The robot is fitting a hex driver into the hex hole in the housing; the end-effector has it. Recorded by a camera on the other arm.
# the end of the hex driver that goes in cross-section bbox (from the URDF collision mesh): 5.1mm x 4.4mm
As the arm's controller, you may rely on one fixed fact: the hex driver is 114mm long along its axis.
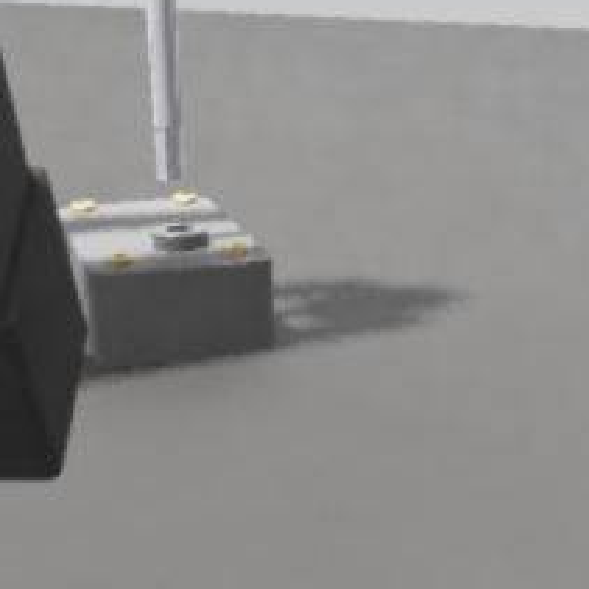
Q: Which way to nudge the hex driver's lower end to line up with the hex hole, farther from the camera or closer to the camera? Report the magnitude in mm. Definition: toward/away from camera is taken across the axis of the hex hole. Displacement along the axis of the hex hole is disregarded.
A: Unclear from this view: probably between 11.0 mm closer and 1.0 mm closer. I'd look again from closer, or from another side.
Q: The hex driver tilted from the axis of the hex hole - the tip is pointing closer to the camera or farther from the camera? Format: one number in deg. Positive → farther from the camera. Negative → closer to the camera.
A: 0.8
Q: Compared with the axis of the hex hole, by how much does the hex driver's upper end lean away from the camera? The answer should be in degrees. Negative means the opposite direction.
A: -0.8
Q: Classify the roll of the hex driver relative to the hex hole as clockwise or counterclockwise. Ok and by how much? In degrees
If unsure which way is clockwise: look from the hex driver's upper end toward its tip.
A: Can't tell exactly from this view: probably between 24.0° clockwise and 21.0° counterclockwise. A closer look or another angle would help.
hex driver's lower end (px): (172, 180)
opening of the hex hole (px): (179, 228)
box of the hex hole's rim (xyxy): [163, 225, 195, 232]
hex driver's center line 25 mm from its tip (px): (163, 38)
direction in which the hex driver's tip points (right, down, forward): [0.01, 0.95, 0.30]
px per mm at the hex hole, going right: 5.7
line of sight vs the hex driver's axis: 79.0°
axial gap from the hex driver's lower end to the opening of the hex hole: 7.9 mm
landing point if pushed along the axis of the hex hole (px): (174, 223)
